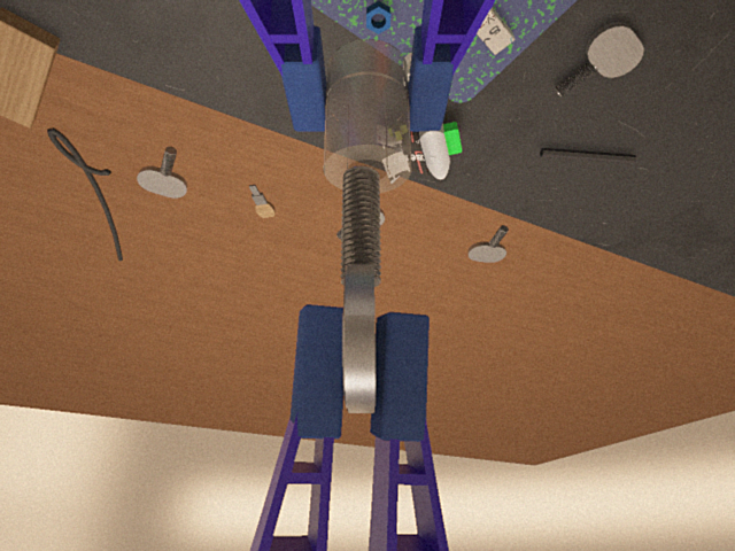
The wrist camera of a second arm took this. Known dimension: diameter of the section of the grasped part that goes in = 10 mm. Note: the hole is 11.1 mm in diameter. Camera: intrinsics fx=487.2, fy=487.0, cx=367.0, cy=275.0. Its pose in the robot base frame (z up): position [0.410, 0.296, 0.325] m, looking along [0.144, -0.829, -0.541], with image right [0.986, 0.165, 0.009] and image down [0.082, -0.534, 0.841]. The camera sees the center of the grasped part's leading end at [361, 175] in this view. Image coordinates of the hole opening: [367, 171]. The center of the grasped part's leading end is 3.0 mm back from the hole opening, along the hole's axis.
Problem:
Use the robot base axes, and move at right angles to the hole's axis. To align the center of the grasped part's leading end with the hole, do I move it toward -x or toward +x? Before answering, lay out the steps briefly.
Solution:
Move to the right ≈ 1.7 mm, along [0.99, 0.16, 0.01]
Move further from the camera ≈ 2.7 mm, along [0.16, -0.97, -0.20]
x: 1.7 × 0.99 + 2.7 × 0.16 = 2.1 mm
Final answer: +x
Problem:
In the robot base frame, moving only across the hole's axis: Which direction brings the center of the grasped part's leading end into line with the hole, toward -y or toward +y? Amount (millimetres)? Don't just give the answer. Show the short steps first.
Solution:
Move to the right ≈ 1.7 mm, along [0.99, 0.16, 0.01]
Move further from the camera ≈ 2.7 mm, along [0.16, -0.97, -0.20]
y: 1.7 × 0.16 + 2.7 × -0.97 = -2.3 mm
Final answer: -y, 2.3 mm
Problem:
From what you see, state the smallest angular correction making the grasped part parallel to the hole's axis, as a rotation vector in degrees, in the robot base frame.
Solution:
[0, 0, 0]
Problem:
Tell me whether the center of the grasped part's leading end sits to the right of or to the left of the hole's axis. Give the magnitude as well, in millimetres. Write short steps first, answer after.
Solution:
Tip at [361, 175], hole at [367, 171]
Gap along the axis ≈ 3.0 mm
Pushed straight in, it lands at [361, 165]
Its miss has a component of 6.3 px to the left
Scale that way ≈ 3.75 px/mm
Offset = 6.3 / 3.75 = 1.7 mm
Final answer: left, 1.7 mm
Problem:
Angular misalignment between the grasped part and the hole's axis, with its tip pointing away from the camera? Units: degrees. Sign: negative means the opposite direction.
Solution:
0
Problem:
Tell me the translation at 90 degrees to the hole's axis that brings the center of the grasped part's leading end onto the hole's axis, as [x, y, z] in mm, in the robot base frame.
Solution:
[2.1, -2.3, -0.5]
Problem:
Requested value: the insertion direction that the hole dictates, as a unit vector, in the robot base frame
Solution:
[-0.03, 0.20, -0.98]
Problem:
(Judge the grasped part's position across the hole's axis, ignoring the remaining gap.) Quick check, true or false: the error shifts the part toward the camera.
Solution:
True
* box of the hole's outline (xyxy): [347, 159, 387, 182]
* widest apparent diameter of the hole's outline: 41 px
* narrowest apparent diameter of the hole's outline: 23 px
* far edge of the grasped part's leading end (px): [361, 185]
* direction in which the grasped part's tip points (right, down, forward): [0.00, -0.93, 0.36]
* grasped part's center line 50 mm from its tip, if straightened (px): [360, 366]
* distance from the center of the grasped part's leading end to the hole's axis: 3.1 mm
